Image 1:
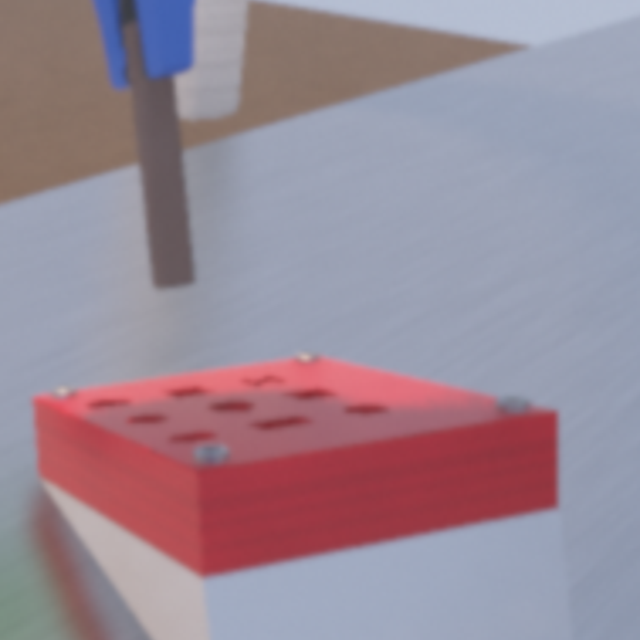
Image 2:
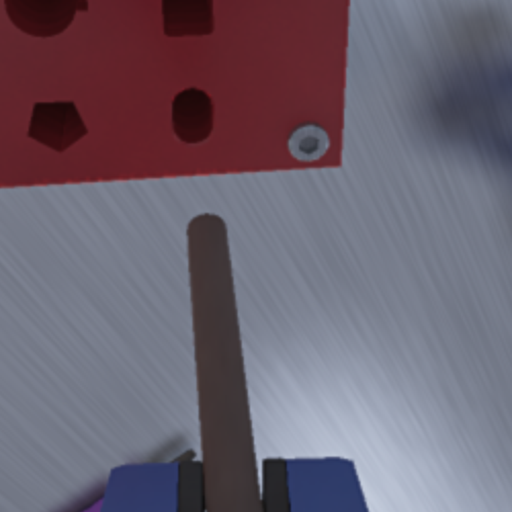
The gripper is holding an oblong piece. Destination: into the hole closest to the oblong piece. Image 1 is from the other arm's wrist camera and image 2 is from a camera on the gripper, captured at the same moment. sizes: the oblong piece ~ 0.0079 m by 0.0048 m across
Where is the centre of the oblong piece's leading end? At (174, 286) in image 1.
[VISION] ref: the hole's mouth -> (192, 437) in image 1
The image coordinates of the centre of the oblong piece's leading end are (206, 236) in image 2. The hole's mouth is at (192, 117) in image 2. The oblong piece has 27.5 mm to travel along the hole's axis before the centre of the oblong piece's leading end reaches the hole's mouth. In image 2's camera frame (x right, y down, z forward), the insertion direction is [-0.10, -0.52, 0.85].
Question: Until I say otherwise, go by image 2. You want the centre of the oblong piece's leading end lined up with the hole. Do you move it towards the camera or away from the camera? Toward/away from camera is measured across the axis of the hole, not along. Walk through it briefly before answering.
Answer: Image 2: leading end at (206, 236), hole at (192, 117)
Image 1: leading end at (174, 286), hole at (192, 437)
Let g be the gap along the axis, d the offset away from image 2's camera, and s the offset to the right in image 2
s ≈ 0.0 mm
In image 2 it looks 14.5 mm out along the axis: 0.47 g + 0.88 d = 14.5
In image 1 it looks 26.6 mm out along the axis: 0.97 g - 0.11 d - 0.2 s = 26.6
Solving: g = 27.6 mm, d = 1.7 mm
So: Towards

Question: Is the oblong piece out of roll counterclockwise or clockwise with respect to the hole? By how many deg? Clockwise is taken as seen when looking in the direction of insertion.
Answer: Clockwise, 1°

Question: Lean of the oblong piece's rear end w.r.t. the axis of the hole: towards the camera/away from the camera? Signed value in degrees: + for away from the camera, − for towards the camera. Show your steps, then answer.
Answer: Leading end at (206, 236)
30 mm back along its center line: (225, 431)
If it were straight, that would be at (228, 420)
The difference has a component of 10.9 px away from the camera
At about 7.56 px/mm, that's 10.9 / 7.56 = 1.4 mm
Its rear end leans asin(1.4 / 30) = 3° that way, so its leading end points towards the camera
So: +3

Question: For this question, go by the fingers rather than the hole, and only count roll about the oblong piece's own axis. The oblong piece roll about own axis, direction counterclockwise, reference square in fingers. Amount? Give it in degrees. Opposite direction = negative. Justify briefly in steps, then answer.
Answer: Across its leading end, its midline runs from (191, 237) to (221, 236)
Square in the fingers, that would run from (191, 237) to (221, 235)
So it's rolled about 1° clockwise
So: -1
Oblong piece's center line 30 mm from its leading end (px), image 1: (155, 111)
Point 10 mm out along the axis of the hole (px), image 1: (189, 382)
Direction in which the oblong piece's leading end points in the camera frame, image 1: [0.13, 0.97, 0.20]
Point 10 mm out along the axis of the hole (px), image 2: (196, 151)
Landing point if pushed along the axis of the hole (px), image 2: (193, 128)
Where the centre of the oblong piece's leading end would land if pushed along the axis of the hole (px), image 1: (183, 438)

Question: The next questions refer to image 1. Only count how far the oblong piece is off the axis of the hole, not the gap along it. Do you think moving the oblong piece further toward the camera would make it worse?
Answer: Yes

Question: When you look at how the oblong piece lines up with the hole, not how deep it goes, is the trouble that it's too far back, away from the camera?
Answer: No
